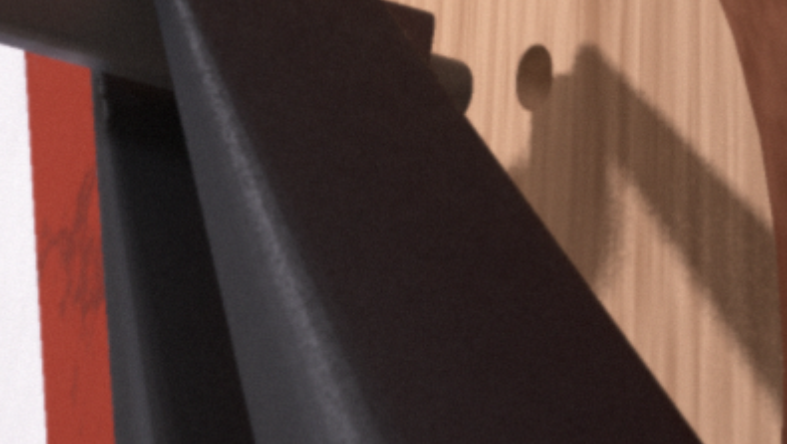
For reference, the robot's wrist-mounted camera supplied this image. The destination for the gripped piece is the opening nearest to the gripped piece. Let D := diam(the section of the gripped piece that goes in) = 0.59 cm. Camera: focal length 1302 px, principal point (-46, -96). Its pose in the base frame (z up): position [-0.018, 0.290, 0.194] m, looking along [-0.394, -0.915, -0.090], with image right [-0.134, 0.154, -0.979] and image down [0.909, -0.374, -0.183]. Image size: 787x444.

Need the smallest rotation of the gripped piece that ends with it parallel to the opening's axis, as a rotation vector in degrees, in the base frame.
[5, 4, 0]
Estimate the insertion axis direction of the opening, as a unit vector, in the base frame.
[0.00, 0.00, -1.00]
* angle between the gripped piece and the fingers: 91 degrees
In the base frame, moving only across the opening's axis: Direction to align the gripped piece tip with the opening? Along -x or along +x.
-x
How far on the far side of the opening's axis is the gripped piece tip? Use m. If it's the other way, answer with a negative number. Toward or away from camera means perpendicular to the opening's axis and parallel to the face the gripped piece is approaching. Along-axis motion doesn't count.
-0.0048
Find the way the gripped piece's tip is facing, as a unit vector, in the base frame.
[0.06, -0.08, -0.99]
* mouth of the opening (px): (532, 77)
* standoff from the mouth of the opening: 0.0096 m
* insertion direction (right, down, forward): [0.98, 0.18, 0.09]
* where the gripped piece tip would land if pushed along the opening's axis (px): (558, 112)
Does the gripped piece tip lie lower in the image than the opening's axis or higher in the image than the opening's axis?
lower
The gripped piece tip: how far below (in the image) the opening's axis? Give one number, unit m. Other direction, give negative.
0.0026
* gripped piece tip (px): (454, 93)
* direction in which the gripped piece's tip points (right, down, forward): [0.95, 0.27, 0.14]
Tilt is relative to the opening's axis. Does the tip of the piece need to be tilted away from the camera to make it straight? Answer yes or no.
no
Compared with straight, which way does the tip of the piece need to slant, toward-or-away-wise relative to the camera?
Toward the camera
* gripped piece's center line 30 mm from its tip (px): (131, 4)
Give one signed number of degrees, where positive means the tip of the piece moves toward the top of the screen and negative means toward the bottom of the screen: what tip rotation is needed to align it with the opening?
5
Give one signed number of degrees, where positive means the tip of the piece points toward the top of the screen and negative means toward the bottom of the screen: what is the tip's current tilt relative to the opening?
-5
